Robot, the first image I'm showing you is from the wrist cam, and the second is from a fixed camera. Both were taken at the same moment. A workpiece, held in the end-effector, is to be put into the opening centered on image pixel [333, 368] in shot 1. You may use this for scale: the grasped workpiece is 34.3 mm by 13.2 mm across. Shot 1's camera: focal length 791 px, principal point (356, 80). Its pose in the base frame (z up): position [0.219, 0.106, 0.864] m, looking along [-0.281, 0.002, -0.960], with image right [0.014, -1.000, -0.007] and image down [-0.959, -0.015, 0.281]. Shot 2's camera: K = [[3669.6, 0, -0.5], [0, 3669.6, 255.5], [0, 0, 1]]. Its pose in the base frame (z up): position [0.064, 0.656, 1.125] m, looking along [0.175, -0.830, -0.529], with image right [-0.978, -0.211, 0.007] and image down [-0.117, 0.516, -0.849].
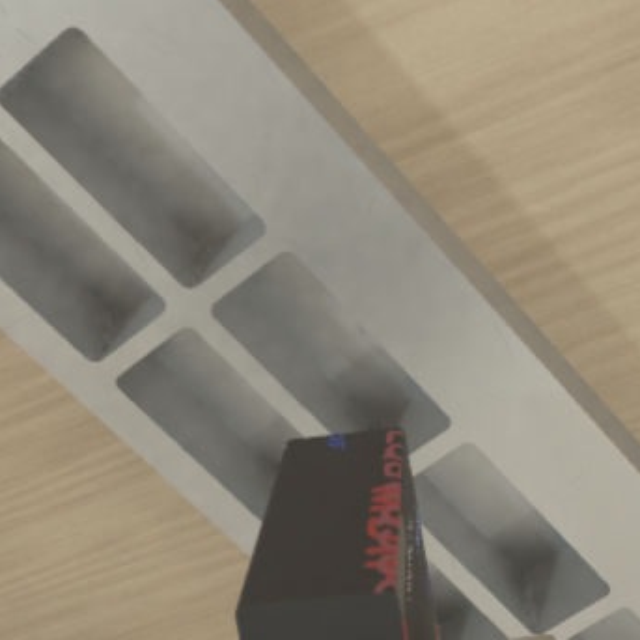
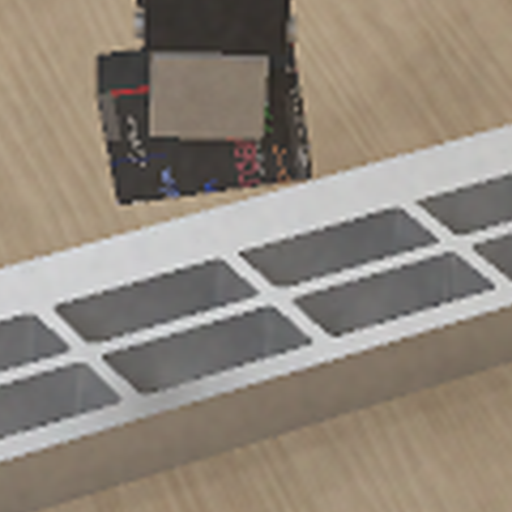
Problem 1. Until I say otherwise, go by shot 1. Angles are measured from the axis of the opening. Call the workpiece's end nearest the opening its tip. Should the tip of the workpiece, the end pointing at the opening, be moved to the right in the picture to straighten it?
No

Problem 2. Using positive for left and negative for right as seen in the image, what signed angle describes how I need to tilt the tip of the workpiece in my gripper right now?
4°

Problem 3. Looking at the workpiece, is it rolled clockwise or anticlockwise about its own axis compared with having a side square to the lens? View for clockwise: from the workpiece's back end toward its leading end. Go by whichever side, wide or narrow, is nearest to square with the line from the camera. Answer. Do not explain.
anticlockwise

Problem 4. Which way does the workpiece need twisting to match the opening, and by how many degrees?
Counterclockwise, 30°

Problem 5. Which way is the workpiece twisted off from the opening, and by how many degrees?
Clockwise, 30°

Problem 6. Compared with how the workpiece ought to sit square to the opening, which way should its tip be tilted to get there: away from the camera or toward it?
Toward it

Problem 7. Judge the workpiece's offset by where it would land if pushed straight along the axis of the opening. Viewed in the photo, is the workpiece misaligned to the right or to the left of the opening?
Right

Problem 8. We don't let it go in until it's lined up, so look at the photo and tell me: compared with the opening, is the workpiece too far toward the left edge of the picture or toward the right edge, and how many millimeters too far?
Toward the right edge, 5 mm

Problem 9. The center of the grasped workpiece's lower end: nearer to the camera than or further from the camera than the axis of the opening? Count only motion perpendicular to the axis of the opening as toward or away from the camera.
further

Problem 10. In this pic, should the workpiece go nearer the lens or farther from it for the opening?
Nearer
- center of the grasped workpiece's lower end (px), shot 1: (369, 580)
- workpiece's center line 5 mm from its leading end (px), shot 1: (366, 616)
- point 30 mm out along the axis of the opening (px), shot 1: (323, 556)
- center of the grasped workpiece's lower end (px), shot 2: (213, 172)
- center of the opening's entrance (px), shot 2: (156, 300)
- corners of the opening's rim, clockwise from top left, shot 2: (49, 306), (220, 256), (262, 295), (89, 346)
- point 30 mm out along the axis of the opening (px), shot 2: (161, 156)
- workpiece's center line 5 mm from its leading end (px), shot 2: (209, 148)
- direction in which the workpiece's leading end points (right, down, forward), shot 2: [0.18, 0.81, 0.55]
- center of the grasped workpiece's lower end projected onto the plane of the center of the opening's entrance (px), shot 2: (208, 292)
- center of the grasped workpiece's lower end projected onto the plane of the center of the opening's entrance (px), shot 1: (367, 421)

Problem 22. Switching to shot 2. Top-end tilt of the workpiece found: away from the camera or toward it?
The top end is tilted 3° toward the camera.

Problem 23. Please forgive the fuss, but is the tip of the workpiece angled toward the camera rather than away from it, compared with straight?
No
